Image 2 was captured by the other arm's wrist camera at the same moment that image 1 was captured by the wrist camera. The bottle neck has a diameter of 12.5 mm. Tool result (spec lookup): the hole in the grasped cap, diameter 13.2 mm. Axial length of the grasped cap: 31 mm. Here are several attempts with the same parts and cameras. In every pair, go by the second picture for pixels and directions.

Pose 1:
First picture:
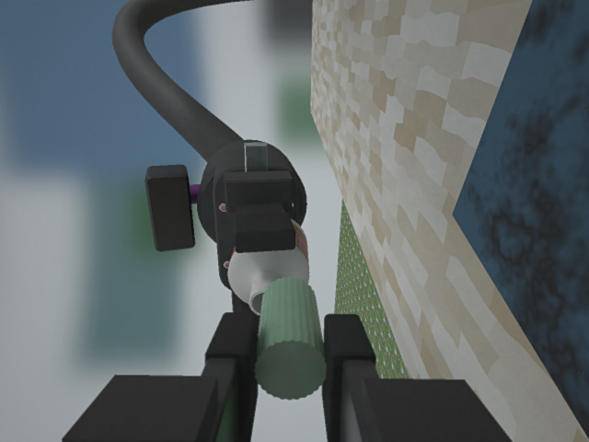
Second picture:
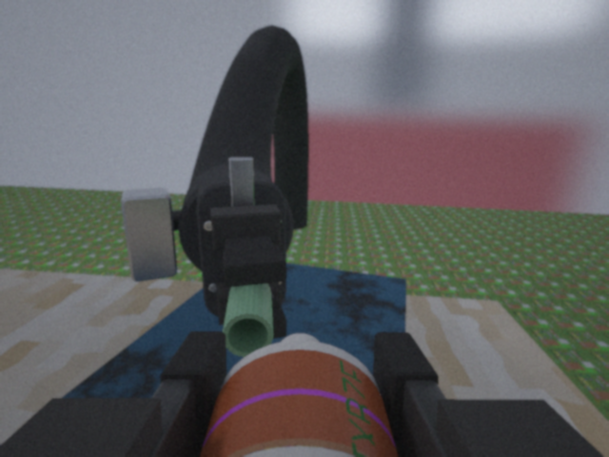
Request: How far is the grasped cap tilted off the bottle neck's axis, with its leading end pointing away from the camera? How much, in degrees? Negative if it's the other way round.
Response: -2

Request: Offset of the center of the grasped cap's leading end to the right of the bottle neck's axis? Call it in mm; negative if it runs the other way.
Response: -16

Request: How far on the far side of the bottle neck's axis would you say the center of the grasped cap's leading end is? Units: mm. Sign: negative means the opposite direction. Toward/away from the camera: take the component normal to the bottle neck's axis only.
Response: 12

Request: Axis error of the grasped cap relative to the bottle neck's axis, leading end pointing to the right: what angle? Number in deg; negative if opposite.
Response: 6
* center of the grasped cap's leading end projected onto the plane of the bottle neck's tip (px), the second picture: [237, 381]
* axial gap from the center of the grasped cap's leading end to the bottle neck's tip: 21 mm

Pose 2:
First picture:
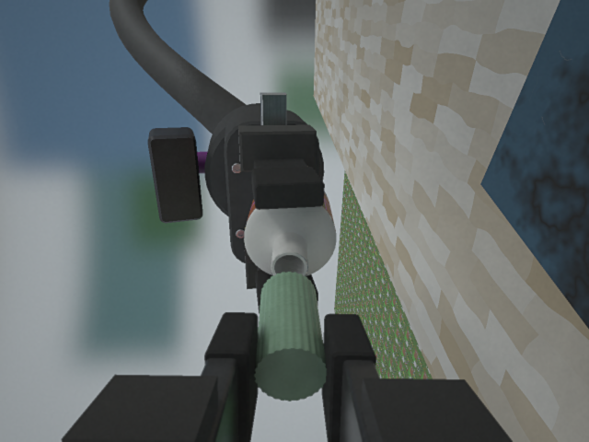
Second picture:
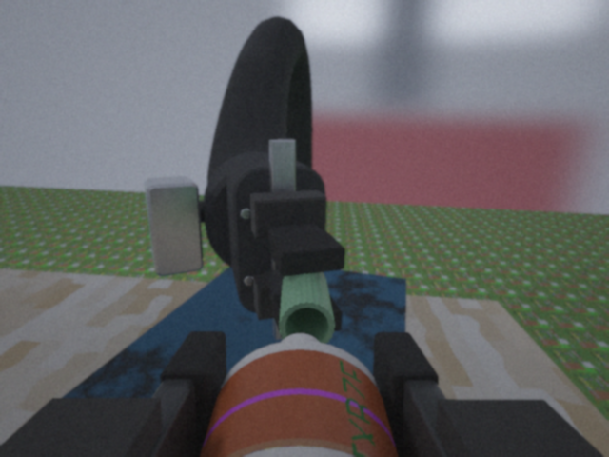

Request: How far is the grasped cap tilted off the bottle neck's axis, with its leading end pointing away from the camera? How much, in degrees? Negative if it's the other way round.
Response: -2

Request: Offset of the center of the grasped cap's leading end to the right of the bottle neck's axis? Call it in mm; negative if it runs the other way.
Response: 2

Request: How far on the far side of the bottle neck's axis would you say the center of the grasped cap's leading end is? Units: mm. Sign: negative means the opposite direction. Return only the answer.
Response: 0

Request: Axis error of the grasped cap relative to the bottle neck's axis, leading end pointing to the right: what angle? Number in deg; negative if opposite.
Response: 1
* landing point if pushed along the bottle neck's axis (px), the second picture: [307, 352]
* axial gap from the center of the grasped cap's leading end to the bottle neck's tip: 12 mm

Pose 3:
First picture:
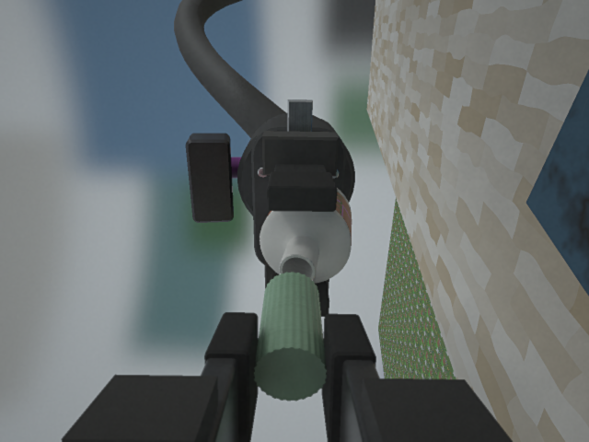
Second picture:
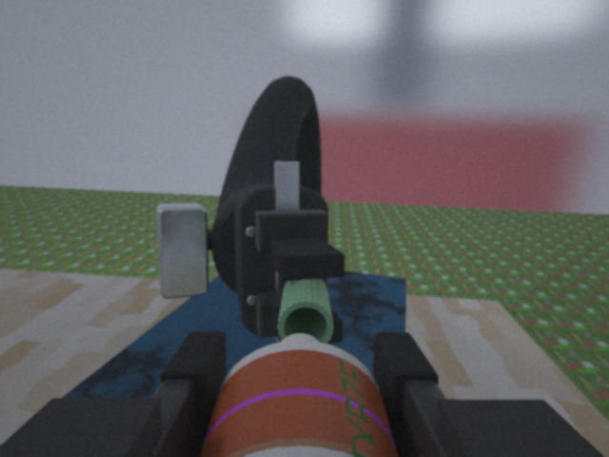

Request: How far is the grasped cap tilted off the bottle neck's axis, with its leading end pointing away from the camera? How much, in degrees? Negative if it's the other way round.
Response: -9

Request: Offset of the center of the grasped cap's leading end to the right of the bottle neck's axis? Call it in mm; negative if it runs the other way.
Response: 2

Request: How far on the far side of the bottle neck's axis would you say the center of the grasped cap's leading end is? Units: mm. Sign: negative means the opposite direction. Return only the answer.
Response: 0

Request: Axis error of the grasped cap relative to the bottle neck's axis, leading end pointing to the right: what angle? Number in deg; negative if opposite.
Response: 0
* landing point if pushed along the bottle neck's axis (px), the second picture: [306, 353]
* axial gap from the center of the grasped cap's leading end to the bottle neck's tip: 12 mm

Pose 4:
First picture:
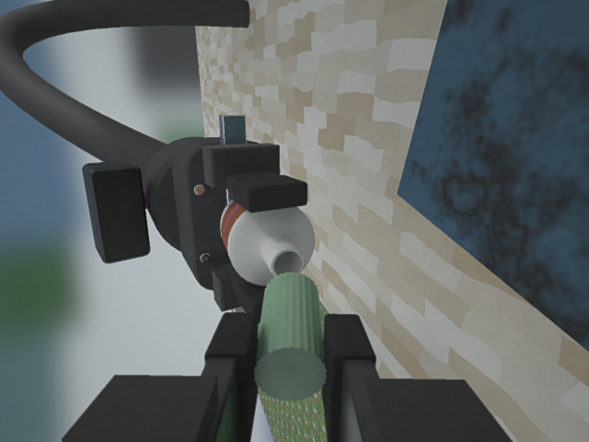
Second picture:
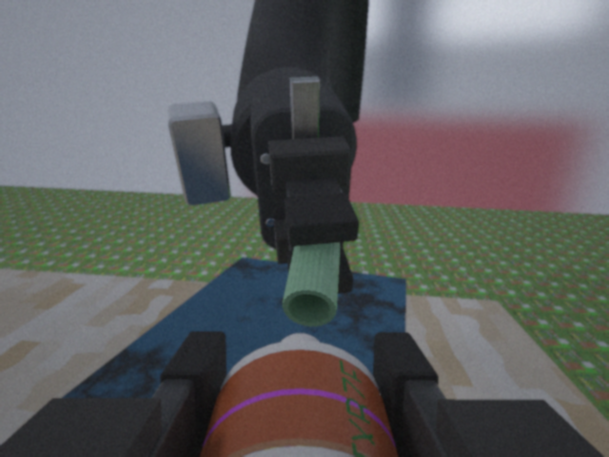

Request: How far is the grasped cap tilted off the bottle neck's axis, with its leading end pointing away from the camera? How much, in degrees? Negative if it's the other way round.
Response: 18

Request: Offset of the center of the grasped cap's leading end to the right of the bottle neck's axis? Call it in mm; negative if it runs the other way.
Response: 3

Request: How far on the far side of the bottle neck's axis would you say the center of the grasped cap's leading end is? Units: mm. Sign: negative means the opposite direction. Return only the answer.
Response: -4

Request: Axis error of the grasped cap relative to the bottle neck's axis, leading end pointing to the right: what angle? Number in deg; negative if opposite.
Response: -7
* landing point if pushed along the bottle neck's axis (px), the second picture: [310, 340]
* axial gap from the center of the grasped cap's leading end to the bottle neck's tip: 16 mm

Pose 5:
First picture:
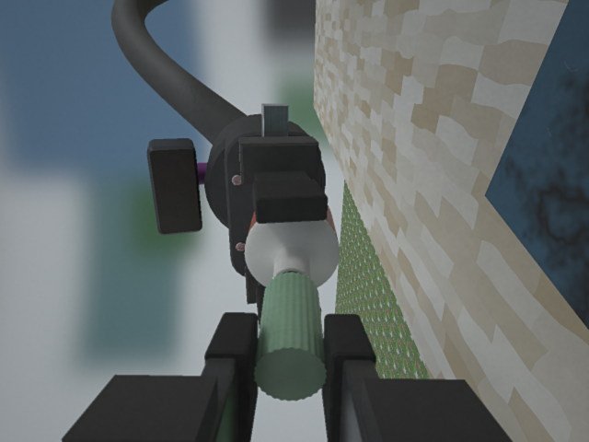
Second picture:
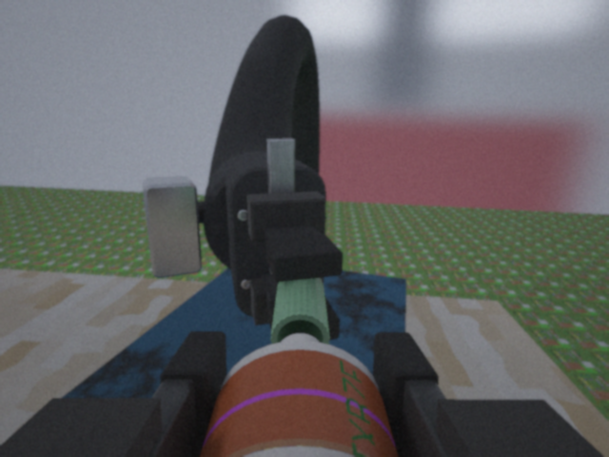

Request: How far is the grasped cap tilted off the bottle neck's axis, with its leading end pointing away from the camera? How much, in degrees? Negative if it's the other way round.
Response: 0

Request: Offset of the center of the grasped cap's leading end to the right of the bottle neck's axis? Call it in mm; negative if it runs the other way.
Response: 0

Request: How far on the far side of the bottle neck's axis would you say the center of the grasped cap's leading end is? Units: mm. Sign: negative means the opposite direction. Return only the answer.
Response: 0

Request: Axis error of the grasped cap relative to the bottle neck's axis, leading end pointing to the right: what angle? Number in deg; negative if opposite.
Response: 0
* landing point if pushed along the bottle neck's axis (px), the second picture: [300, 352]
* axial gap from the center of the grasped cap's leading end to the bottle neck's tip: 6 mm

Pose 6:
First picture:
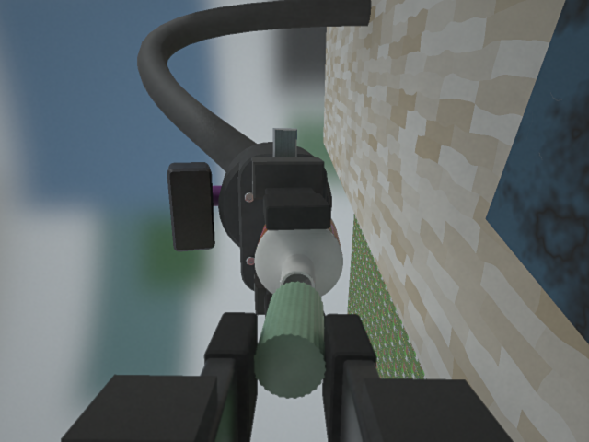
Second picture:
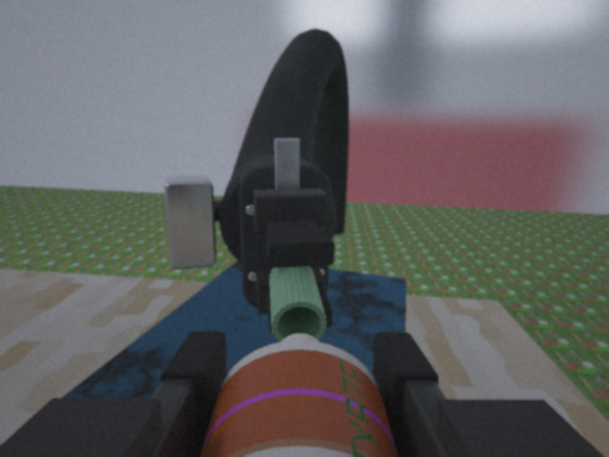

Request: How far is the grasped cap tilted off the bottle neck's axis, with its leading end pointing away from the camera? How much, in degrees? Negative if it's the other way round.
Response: 2

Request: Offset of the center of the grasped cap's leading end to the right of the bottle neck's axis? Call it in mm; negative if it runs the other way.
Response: 0

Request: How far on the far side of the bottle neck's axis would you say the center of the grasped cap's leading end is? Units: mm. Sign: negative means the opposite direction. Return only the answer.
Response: 0

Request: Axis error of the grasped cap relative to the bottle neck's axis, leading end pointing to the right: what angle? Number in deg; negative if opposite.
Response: 6
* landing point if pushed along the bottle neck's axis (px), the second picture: [299, 352]
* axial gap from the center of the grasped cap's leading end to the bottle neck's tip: 13 mm
